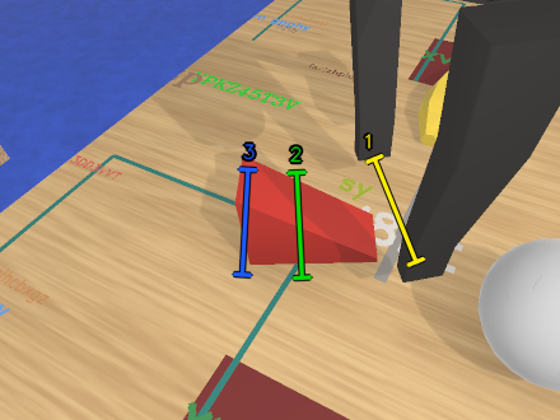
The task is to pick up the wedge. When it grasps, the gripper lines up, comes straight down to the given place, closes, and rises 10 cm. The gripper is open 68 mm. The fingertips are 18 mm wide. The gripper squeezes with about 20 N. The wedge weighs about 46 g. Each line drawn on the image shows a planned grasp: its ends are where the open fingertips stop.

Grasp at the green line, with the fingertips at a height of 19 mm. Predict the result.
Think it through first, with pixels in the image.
Open fingertips: (296, 172) and (302, 277)
Way in: clear.
The fingers overlap it by 19 mm from their tips.
Width at the pads: 30 mm
Once gripped, the pads press on it head-on.
Weight: about 46 g
Center of mass: (293, 221), 2 mm horizontally from the middle of where it's gripped
The pads can hold that.
Answer: It's held firmly, and lifts cleanly.
